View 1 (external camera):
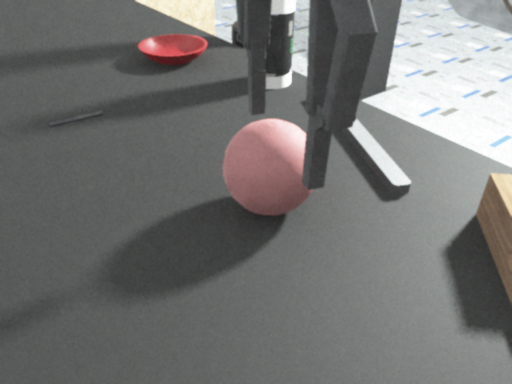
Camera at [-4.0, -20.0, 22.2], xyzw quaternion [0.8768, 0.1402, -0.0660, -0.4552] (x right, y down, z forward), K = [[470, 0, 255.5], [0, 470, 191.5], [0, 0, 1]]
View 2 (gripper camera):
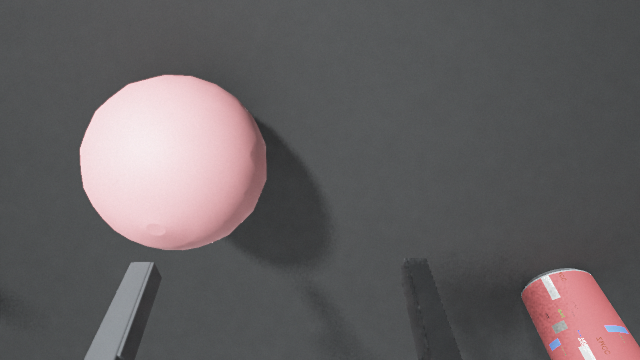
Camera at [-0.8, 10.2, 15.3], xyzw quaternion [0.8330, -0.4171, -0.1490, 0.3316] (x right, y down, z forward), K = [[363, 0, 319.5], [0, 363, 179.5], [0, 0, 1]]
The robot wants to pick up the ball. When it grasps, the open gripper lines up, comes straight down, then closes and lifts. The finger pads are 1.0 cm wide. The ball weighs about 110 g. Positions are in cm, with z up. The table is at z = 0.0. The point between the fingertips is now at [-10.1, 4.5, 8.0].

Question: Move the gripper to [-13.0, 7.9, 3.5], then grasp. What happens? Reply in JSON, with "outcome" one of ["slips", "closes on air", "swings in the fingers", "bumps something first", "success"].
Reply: {"outcome": "success"}

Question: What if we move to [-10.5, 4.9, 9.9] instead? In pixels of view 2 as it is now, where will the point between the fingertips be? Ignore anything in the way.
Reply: [260, 320]

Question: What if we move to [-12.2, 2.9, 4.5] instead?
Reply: [288, 235]
